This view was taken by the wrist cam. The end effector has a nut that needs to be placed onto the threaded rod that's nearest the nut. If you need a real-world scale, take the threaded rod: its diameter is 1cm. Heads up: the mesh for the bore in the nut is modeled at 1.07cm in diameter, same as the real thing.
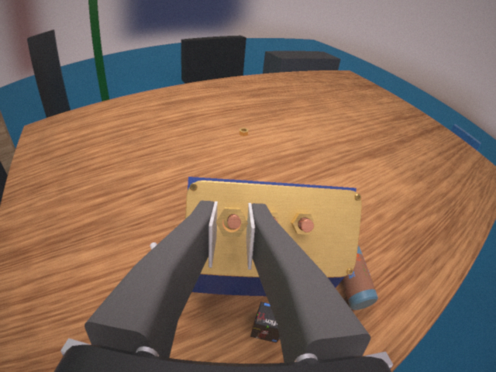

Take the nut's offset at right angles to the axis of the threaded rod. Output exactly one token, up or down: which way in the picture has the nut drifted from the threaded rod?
up
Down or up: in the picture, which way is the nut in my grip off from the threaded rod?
up
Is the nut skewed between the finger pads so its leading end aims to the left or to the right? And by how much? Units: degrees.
1° right
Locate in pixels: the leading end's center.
(232,221)
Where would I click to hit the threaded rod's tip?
(234,222)
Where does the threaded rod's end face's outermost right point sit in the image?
(241,222)
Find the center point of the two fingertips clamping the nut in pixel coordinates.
(232,220)
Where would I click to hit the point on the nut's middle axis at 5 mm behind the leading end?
(232,222)
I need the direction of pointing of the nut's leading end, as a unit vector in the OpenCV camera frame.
[-0.03, 0.01, 1.00]
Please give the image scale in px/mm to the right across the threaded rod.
1.4
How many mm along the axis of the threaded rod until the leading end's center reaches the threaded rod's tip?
Unclear from nearly end-on: about 17 to 37 mm. A side view would help.
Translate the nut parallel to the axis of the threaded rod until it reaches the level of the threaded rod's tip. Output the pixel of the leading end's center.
(232,215)
